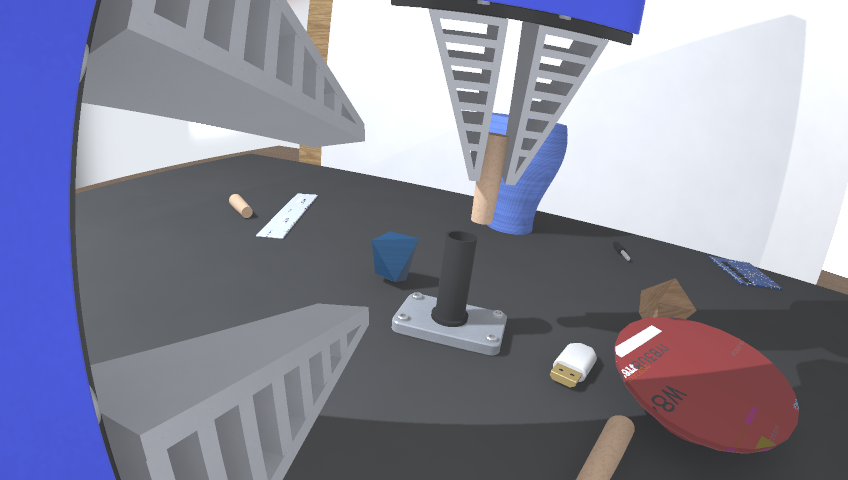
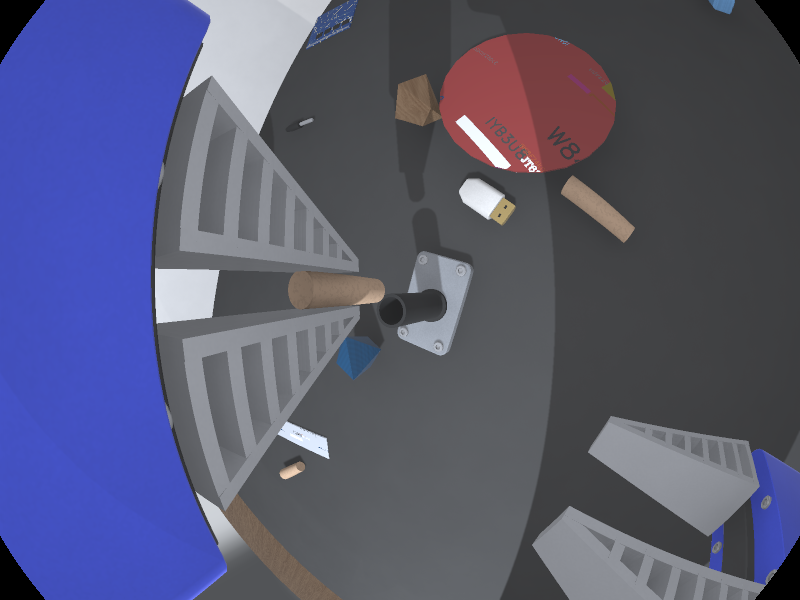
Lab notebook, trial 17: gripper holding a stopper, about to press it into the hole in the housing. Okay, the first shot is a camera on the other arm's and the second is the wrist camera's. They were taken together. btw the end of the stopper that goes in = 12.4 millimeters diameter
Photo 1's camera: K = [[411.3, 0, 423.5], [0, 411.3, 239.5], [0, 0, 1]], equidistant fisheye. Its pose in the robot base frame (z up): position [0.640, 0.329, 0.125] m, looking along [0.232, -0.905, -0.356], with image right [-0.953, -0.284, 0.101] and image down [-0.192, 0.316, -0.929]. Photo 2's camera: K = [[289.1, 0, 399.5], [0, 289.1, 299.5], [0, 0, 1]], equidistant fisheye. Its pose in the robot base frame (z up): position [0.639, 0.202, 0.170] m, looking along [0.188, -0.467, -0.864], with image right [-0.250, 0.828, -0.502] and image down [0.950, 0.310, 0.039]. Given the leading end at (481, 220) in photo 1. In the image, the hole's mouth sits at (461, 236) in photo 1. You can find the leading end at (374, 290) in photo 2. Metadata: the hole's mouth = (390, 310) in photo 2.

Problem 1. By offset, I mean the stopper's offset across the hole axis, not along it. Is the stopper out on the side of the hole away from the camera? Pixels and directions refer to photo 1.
Yes
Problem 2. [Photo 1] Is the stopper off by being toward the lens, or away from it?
Away from the lens, 5.0 mm.
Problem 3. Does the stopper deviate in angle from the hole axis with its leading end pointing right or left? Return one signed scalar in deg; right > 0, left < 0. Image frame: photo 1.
-1
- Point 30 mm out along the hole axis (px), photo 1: (469, 177)
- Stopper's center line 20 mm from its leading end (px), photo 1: (488, 182)
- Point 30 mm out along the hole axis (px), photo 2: (349, 316)
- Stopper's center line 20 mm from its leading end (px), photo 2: (346, 290)
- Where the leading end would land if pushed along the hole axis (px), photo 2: (384, 290)
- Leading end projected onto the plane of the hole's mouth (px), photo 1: (479, 235)
